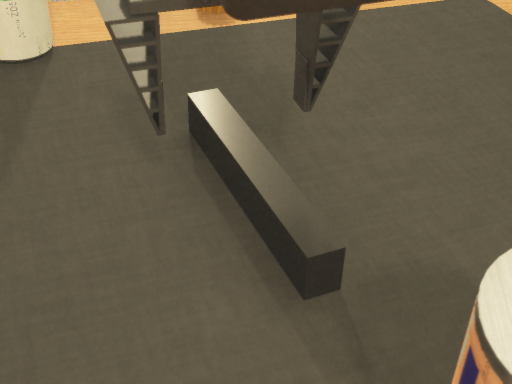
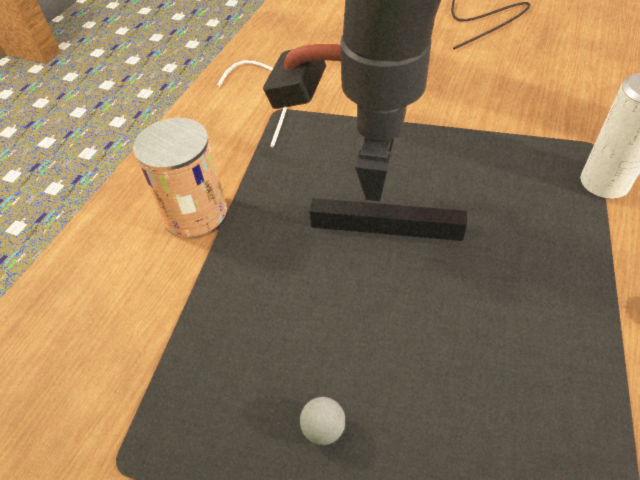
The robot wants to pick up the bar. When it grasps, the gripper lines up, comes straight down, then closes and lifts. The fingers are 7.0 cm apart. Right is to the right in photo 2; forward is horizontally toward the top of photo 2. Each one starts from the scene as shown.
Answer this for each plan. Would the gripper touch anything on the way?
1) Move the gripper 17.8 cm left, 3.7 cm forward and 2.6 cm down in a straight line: Yes
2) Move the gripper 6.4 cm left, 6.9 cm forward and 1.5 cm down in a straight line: No
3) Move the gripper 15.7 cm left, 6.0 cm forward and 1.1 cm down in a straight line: Yes
